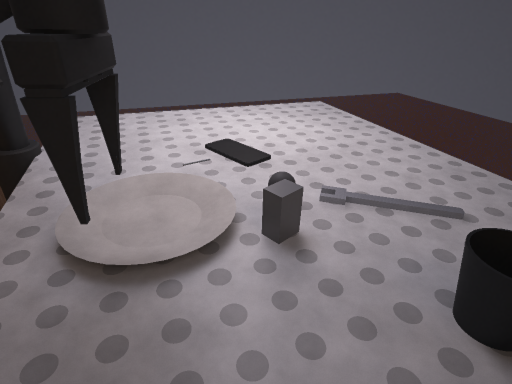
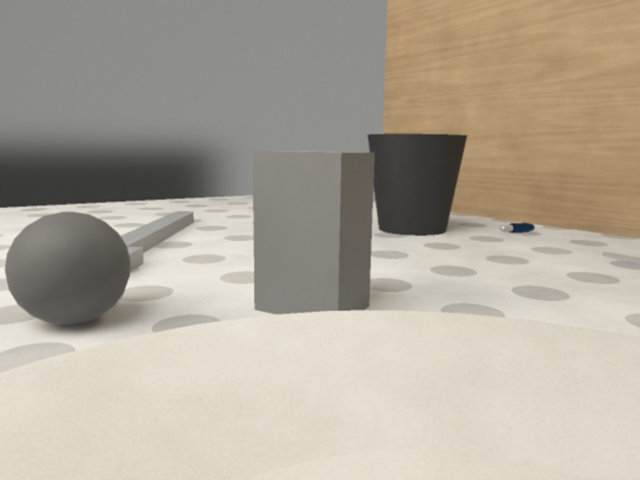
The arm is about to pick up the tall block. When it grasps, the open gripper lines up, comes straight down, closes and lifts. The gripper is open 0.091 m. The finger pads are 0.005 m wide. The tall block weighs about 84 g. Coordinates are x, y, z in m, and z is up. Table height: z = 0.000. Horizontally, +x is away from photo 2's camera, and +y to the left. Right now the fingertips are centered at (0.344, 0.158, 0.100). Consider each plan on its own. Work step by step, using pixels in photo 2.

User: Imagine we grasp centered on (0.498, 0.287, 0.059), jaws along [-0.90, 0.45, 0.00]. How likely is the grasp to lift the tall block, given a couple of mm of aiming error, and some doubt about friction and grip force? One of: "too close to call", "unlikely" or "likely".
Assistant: Open fingertips: (256, 184) and (356, 174)
Their height above the table: 0.059 m
Way in: clear.
The fingers overlap it by 0.011 m from their tips.
Width at the pads: 0.031 m
Once gripped, the pads press on it head-on.
Weight: about 84 g
Center of mass: (313, 232), 0.002 m horizontally from the middle of where it's gripped
The pads can hold that.
Answer: likely

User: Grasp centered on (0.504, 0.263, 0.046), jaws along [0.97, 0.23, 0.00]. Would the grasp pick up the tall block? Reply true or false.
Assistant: Open fingertips: (342, 197) and (412, 222)
Their height above the table: 0.046 m
Way in: clear.
The fingers overlap it by 0.024 m from their tips.
They meet a corner or a slope.
That's too steep for friction to hold.
Answer: false

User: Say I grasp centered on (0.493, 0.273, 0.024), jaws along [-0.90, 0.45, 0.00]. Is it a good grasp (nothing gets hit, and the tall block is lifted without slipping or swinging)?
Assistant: Open fingertips: (296, 285) and (383, 243)
Their height above the table: 0.024 m
Way in: clear.
The fingers overlap it by 0.046 m from their tips.
Width at the pads: 0.031 m
Once gripped, the pads press on it head-on.
Weight: about 84 g
Center of mass: (313, 232), 0.017 m horizontally from the middle of where it's gripped
The pads can hold that.
Answer: Yes

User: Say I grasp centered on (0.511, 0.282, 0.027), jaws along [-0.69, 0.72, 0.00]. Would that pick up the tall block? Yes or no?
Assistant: Open fingertips: (246, 259) and (388, 234)
Their height above the table: 0.027 m
Way in: clear.
The fingers overlap it by 0.043 m from their tips.
Width at the pads: 0.032 m
Once gripped, the pads press on it about 10° from head-on.
Weight: about 84 g
Center of mass: (313, 232), 0.003 m horizontally from the middle of where it's gripped
The pads can hold that.
Answer: Yes
